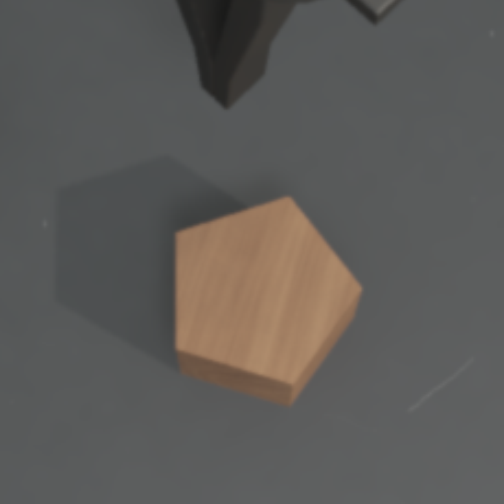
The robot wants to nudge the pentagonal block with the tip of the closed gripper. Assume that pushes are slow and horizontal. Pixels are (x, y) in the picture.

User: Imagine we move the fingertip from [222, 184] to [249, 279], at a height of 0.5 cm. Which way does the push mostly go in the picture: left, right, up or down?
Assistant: down

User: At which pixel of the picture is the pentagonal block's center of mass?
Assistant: [258, 304]

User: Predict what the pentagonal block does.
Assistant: It slides along with almost no turn.
